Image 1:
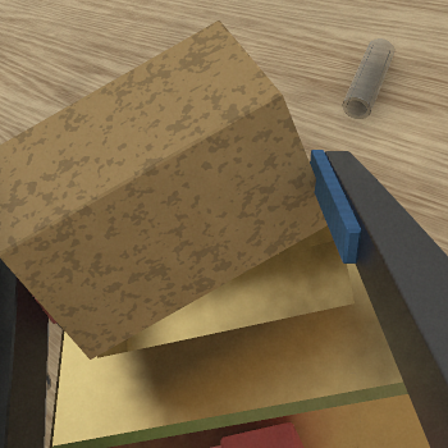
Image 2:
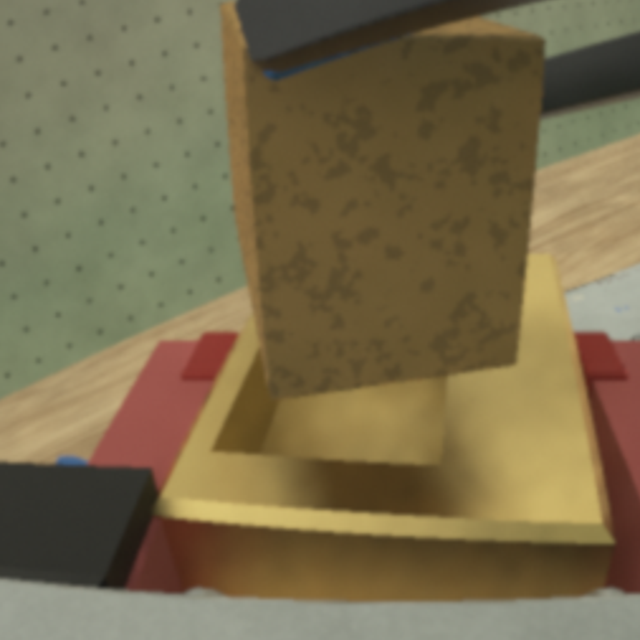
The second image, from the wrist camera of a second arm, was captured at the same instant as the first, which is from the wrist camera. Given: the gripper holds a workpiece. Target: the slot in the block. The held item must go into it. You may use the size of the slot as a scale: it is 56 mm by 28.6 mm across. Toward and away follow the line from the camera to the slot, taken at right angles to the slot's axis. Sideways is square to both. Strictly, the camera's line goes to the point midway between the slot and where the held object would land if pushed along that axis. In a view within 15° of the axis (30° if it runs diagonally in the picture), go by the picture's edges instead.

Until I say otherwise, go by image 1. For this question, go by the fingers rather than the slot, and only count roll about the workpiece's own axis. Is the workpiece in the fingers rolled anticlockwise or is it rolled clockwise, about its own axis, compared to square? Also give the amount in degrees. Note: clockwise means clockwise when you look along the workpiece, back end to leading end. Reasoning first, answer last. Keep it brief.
Across its leading end, its midline runs from (75, 309) to (299, 181)
Square in the fingers, that would run from (71, 275) to (313, 213)
So it's rolled about 20° anticlockwise
Answer: 20° anticlockwise

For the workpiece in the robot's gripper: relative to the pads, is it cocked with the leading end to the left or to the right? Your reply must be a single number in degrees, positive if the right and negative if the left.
23

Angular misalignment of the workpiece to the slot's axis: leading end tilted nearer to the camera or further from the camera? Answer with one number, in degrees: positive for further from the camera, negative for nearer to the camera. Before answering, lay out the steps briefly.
If it were straight, the workpiece would be seen about 43° from end-on
It's seen about 42° from end-on
Its back end leans 43 - 42 = 1° nearer to the camera, so its leading end points further from the camera
Answer: 1

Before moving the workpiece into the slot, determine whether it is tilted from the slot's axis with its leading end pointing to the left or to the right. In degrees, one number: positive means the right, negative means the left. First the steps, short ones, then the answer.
Leading end at (187, 245)
30 mm back along its center line: (131, 153)
If it were straight, that would be at (131, 151)
The difference has a component of 1.3 px to the left
At about 5.32 px/mm, that's 1.3 / 5.32 = 0.2 mm
Its back end leans asin(0.2 / 30) = 0° that way
Answer: 0

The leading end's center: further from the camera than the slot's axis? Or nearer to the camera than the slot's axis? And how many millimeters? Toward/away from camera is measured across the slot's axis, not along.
1.2 mm further

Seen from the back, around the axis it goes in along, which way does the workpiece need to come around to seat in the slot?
Clockwise
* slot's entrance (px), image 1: (217, 276)
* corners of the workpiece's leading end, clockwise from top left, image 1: (60, 265), (272, 145), (330, 223), (92, 358)
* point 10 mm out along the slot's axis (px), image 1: (201, 249)
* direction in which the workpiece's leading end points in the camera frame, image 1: [0.39, 0.66, 0.64]
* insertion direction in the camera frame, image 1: [0.38, 0.67, 0.63]
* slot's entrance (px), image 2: (354, 340)
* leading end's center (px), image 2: (346, 277)
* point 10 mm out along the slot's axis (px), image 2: (352, 280)
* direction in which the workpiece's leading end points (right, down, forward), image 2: [-0.01, 0.83, 0.55]
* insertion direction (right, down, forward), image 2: [0.00, 0.84, 0.55]
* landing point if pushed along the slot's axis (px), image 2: (350, 348)
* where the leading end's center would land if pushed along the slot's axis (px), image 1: (206, 277)
